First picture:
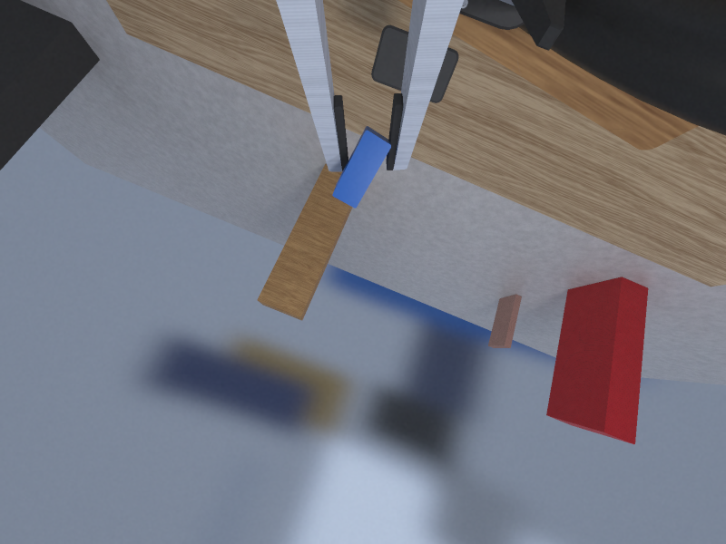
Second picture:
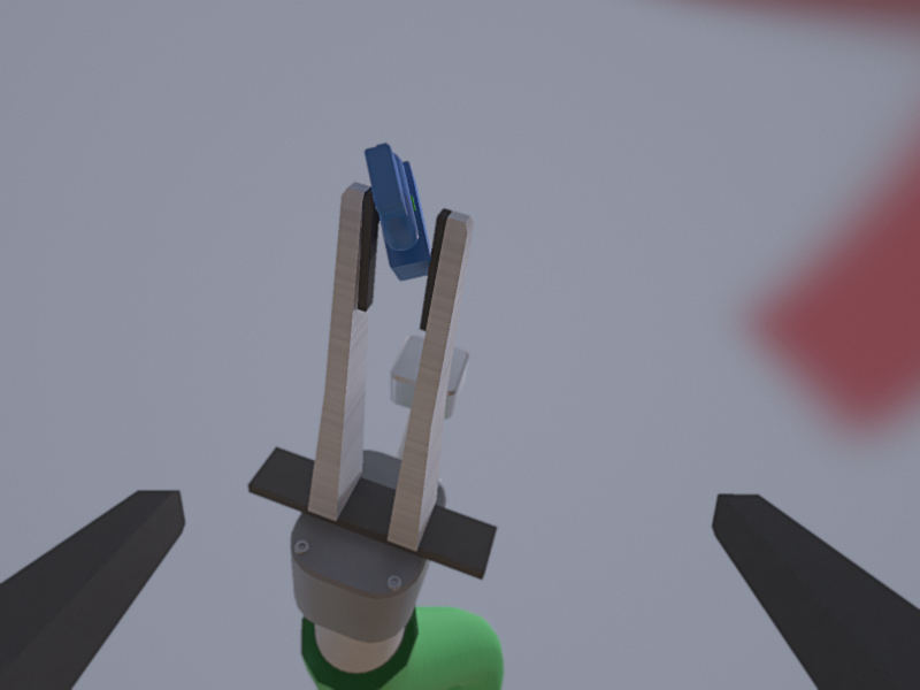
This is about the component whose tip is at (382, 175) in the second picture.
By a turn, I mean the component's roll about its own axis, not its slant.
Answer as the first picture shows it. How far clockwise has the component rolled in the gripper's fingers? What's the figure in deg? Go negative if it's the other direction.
31
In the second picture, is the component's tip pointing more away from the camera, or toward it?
Toward
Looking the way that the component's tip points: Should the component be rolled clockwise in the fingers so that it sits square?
No
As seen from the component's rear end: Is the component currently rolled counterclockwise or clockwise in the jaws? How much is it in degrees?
Clockwise, 31°
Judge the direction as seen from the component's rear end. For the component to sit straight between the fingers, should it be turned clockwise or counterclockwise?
Counterclockwise
